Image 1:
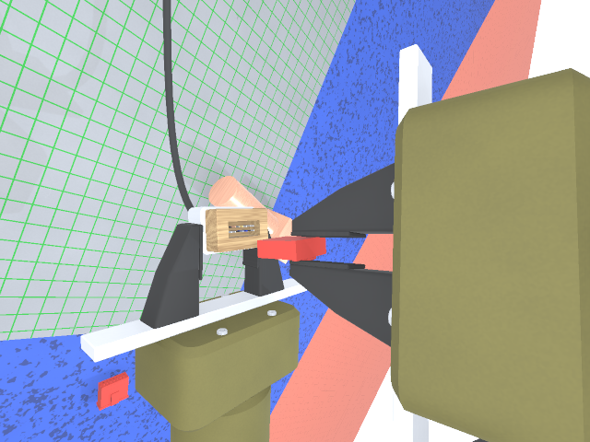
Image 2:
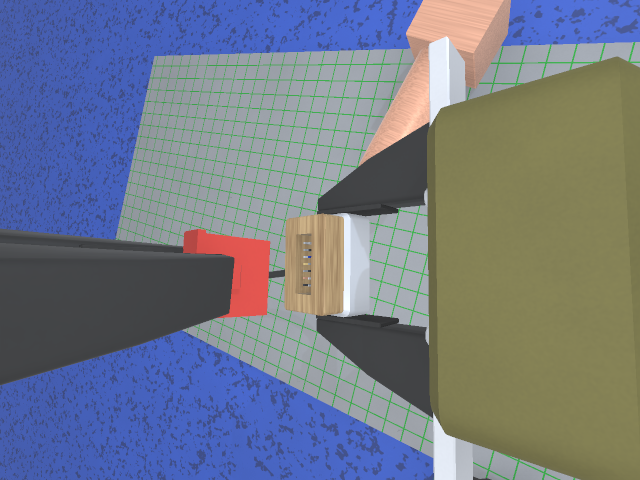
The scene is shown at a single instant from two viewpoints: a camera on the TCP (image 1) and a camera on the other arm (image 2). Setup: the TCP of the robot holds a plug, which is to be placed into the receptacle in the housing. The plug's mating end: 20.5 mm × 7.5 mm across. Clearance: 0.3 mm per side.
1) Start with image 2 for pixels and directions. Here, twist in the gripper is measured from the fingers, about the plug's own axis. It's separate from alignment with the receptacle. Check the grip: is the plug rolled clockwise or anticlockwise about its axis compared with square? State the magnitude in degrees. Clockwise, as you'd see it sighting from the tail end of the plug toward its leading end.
anticlockwise, 9 deg
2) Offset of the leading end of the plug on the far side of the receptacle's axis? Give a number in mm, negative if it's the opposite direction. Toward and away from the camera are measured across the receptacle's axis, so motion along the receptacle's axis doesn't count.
-8
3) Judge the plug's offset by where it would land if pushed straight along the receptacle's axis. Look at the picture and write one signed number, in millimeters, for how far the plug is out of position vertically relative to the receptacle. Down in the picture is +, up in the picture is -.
+4 mm
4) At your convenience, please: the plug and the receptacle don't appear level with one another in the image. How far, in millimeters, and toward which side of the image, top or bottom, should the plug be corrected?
Toward the top, 4 mm
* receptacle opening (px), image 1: [245, 228]
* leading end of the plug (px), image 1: [272, 246]
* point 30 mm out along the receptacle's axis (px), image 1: [289, 228]
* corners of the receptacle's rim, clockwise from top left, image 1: [228, 221], [259, 220], [260, 235], [228, 238]
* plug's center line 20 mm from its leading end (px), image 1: [308, 247]
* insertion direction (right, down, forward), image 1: [-0.76, 0.02, 0.65]
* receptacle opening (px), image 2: [303, 263]
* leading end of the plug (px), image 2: [261, 277]
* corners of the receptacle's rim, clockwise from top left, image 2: [296, 234], [311, 233], [310, 295], [295, 293]
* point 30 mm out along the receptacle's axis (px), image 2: [226, 263]
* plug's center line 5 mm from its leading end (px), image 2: [246, 276]
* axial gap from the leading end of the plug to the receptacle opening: 23 mm
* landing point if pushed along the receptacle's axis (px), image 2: [318, 276]
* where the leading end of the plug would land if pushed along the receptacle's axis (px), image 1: [239, 244]
